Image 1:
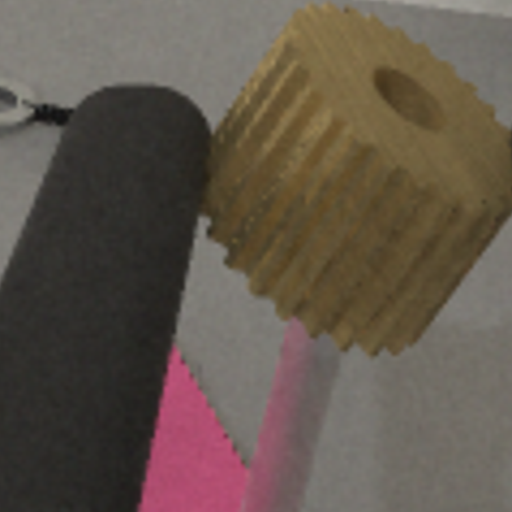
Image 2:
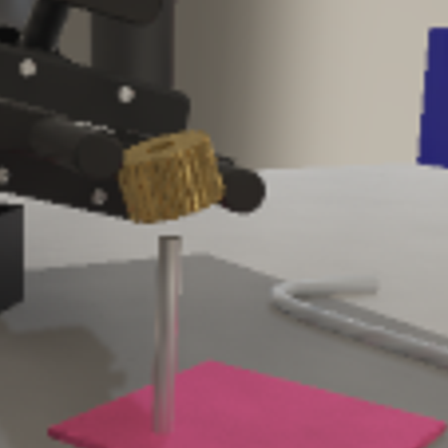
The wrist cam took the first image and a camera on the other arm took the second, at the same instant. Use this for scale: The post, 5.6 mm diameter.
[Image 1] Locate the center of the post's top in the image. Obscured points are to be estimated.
(331, 279)
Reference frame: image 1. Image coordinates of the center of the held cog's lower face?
(312, 236)
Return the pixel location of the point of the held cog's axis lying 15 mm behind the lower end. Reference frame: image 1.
(409, 99)
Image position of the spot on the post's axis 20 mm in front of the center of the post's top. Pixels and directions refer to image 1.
(383, 79)
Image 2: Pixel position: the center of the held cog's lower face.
(176, 204)
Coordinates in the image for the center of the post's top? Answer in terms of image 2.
(170, 237)
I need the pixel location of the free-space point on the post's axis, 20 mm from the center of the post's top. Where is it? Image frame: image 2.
(174, 154)
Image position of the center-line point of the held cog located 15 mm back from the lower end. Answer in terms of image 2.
(160, 147)
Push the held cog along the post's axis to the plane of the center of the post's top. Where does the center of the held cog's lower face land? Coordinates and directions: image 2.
(175, 233)
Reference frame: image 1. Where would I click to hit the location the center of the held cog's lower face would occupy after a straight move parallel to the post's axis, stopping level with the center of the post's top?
(293, 307)
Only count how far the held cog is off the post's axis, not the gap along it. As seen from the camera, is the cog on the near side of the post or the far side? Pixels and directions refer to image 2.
far
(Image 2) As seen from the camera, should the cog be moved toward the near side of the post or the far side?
near
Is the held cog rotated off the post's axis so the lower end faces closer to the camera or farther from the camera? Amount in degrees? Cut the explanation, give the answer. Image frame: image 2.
Farther, 8 degrees
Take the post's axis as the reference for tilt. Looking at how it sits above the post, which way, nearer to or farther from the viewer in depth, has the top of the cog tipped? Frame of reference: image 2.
Toward the viewer
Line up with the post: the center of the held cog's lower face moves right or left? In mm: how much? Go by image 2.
Left, 1 mm
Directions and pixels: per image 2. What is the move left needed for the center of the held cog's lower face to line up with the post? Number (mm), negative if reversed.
1
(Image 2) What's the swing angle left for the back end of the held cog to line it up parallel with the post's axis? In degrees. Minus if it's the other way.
-18
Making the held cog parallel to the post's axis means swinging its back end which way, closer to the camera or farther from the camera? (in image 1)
Closer
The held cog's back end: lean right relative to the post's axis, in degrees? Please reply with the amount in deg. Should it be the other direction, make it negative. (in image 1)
19
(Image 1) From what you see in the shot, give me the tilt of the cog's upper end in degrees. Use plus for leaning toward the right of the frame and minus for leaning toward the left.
19°
